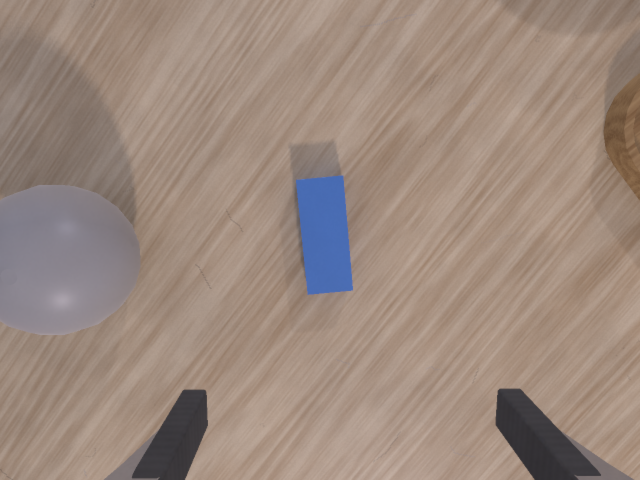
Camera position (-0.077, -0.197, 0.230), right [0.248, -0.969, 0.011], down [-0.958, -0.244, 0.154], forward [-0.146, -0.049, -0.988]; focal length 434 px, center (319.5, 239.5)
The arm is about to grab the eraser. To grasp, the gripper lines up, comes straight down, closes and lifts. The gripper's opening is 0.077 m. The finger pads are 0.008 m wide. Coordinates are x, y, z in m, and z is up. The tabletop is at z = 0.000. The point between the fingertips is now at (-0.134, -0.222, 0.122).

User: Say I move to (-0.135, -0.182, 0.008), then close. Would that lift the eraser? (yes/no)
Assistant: no
